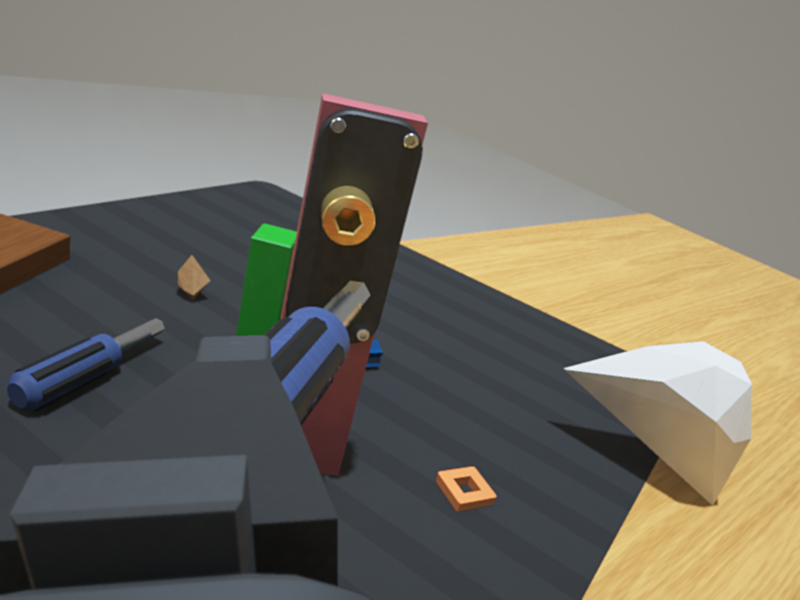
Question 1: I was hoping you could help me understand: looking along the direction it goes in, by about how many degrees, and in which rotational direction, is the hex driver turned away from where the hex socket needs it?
11° counterclockwise
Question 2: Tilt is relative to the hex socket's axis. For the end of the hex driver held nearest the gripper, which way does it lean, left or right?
left
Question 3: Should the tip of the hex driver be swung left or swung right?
It should be swung left.
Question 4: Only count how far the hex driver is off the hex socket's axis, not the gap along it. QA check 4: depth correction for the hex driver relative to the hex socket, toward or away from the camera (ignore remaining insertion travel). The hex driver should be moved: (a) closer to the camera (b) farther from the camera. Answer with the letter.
a
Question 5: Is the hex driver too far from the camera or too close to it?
Too far from the camera, by 8.0 mm.
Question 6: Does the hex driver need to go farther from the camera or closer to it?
Closer to the camera, by 8.0 mm.
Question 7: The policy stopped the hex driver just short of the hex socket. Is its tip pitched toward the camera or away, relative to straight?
Its tip is pitched away from the camera.
